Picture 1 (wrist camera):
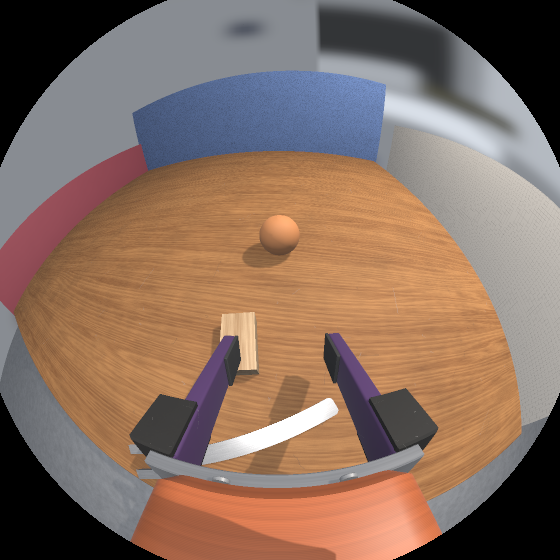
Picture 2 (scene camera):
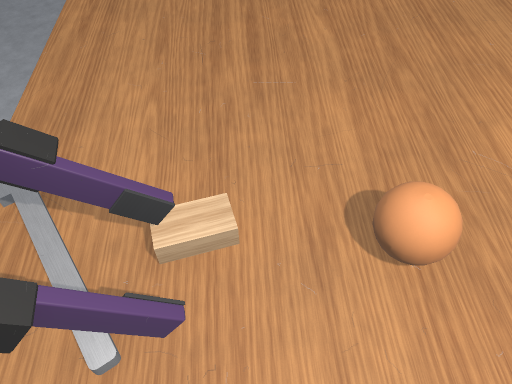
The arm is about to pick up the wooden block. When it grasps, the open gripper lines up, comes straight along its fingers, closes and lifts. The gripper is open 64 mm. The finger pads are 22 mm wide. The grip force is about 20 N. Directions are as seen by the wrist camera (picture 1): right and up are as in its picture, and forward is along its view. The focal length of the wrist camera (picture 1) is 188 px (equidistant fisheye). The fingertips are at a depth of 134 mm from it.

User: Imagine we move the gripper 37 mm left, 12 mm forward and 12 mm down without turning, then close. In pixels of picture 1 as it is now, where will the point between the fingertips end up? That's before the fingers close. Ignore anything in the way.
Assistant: (236, 355)

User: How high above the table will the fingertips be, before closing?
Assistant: 21 mm

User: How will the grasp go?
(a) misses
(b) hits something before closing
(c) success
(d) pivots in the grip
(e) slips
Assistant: c

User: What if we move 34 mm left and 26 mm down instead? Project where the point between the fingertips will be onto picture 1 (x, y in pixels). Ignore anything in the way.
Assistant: (238, 376)
